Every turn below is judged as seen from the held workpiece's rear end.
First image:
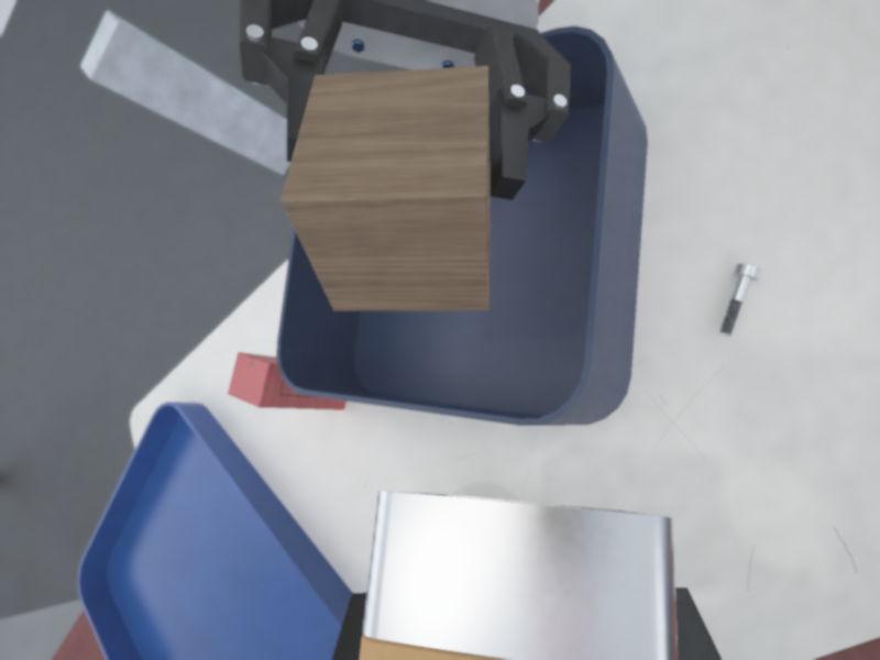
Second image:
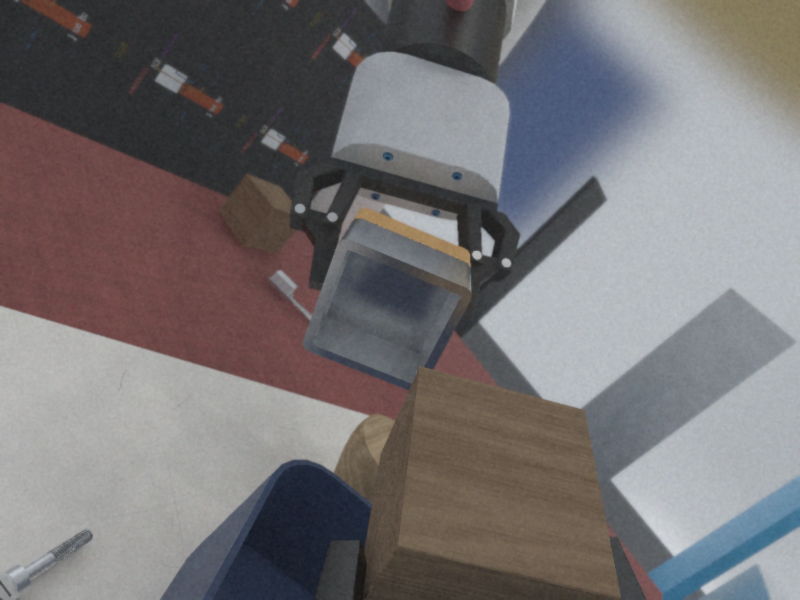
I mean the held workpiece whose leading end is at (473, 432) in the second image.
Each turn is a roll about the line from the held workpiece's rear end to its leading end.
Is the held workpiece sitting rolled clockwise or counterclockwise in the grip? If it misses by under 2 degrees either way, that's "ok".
Clockwise

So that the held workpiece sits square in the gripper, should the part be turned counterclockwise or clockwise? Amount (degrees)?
Counterclockwise, 21 degrees
